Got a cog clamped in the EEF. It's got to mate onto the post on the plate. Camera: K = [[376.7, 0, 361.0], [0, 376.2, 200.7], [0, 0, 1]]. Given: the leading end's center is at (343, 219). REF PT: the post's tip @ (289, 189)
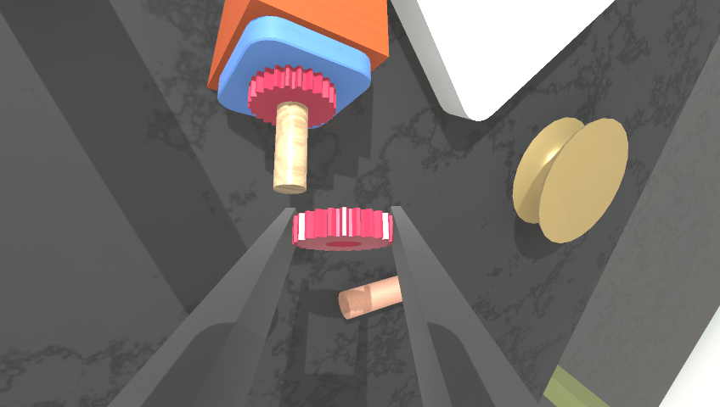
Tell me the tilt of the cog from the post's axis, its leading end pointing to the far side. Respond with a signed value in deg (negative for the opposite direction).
0.0
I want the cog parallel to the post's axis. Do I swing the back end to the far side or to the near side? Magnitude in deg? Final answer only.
0.0°
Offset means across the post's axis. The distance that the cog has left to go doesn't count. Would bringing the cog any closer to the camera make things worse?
Yes
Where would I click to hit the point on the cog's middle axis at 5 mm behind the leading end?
(343, 234)
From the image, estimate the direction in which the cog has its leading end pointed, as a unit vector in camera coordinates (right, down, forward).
[-0.02, -0.96, 0.26]
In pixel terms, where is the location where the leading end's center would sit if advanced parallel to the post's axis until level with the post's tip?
(343, 182)
